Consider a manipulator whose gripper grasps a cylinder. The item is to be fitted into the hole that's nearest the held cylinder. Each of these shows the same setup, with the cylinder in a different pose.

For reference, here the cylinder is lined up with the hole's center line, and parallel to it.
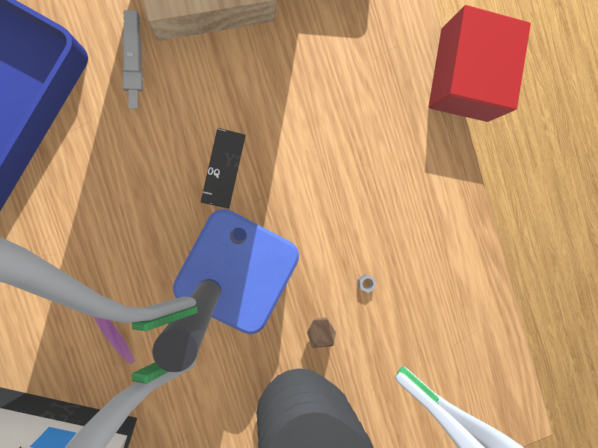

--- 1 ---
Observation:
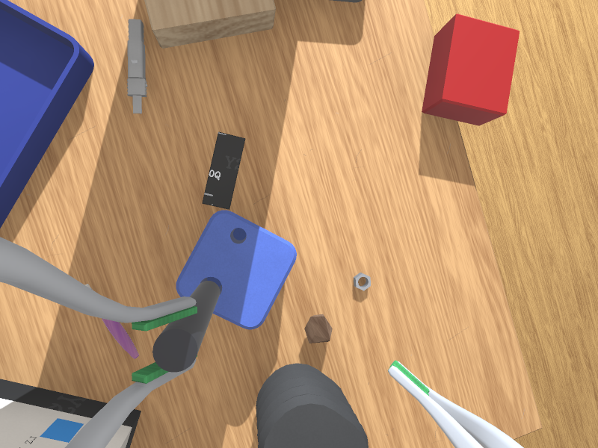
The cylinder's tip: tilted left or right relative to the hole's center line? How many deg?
0 degrees
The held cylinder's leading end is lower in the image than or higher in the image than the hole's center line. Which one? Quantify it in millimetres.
0 mm
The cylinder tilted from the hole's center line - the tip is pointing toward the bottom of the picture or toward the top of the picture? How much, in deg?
0 degrees
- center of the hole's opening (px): (210,288)
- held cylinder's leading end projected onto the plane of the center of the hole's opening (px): (210,288)
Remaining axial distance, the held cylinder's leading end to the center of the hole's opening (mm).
Unclear from nearly end-on: roughly 0 to 19 mm. A look from the side would settle it.

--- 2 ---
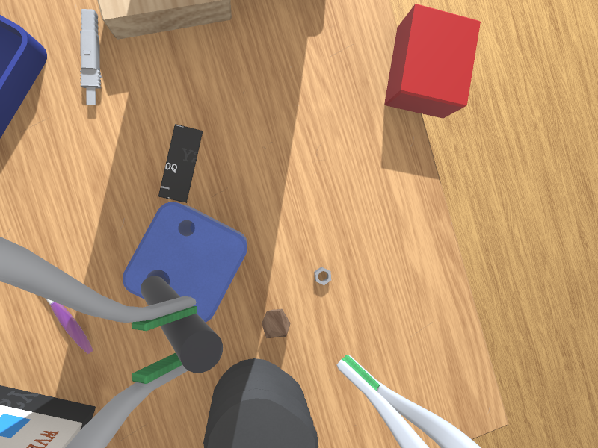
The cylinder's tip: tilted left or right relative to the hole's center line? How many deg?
left, 21 degrees
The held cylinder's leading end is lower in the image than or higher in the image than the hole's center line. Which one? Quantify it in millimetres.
0 mm
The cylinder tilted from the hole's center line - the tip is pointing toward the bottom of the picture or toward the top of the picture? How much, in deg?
up, 3 degrees
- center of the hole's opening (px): (157,281)
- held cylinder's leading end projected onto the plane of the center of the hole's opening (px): (162,282)
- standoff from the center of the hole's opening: 17 mm

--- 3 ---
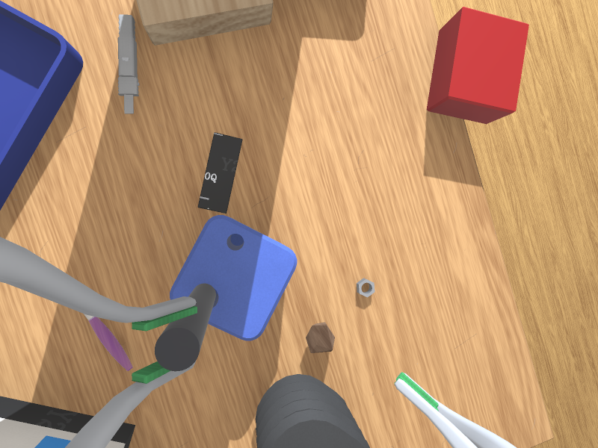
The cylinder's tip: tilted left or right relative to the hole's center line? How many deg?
left, 2 degrees
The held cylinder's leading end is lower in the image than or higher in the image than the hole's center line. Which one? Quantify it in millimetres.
higher, 2 mm
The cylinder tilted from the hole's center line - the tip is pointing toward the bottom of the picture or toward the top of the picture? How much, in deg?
down, 1 degree
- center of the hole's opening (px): (206,297)
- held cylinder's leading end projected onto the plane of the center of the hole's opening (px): (204,294)
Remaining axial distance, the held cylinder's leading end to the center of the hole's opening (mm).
Unclear from nearly end-on: roughly 0 to 8 mm. A look from the side would settle it.

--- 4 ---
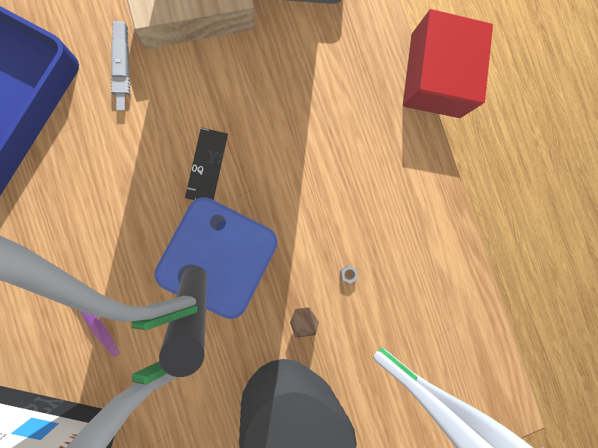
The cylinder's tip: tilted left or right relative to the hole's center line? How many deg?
left, 6 degrees
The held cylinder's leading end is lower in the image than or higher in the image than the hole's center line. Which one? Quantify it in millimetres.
0 mm
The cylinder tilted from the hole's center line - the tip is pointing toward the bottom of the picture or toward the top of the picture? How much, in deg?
up, 10 degrees
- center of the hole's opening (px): (189,276)
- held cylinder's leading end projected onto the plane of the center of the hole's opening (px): (197,276)
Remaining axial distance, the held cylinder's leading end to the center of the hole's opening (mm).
Unclear from nearly end-on: roughly 0 to 17 mm. A look from the side would settle it.

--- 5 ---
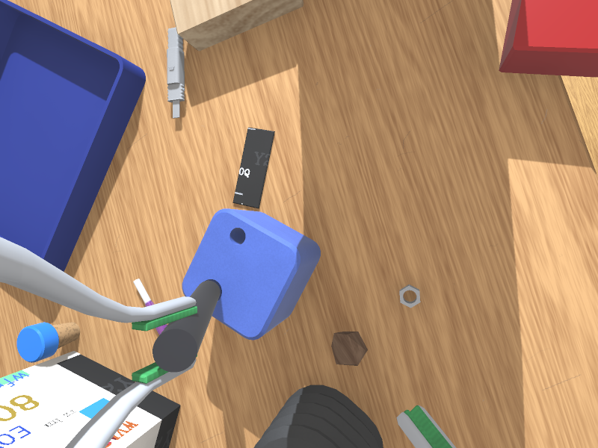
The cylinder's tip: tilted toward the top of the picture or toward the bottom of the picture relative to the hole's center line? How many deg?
up, 8 degrees
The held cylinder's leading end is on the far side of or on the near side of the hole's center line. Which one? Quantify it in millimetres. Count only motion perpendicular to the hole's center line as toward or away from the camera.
0 mm
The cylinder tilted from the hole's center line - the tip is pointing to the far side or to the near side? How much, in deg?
far side, 23 degrees
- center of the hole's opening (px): (211,291)
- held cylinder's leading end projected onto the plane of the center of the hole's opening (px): (210,291)
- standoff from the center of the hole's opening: 2 mm

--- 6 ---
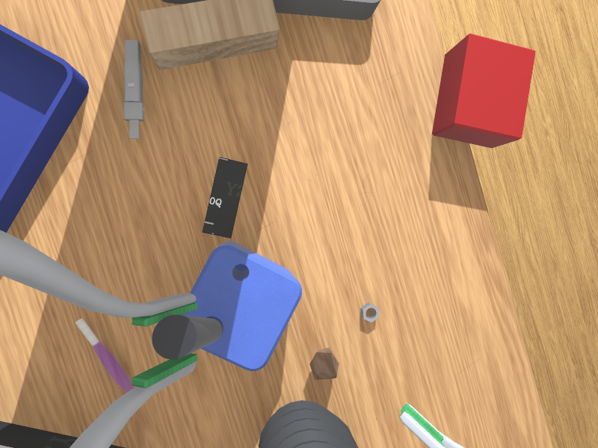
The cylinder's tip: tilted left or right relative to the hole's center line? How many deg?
right, 6 degrees
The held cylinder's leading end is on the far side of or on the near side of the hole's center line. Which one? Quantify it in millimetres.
0 mm
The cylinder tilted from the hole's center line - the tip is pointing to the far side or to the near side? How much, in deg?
far side, 14 degrees
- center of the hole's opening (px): (211,328)
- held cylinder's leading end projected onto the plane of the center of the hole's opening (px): (210,328)
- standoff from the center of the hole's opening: 3 mm

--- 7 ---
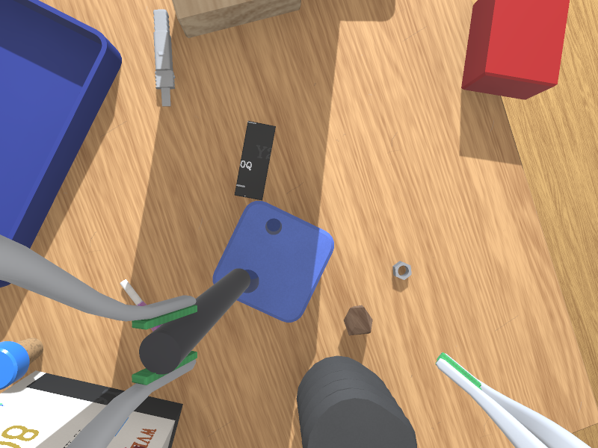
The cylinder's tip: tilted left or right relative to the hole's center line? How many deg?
right, 9 degrees
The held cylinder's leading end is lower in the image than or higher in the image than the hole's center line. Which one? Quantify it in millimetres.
higher, 2 mm
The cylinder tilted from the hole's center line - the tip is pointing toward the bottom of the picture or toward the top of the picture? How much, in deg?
up, 3 degrees
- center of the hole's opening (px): (247,281)
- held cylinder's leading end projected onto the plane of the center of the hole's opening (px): (240,277)
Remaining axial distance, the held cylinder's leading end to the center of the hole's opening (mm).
Unclear from nearly end-on: roughly 0 to 13 mm. A look from the side would settle it.
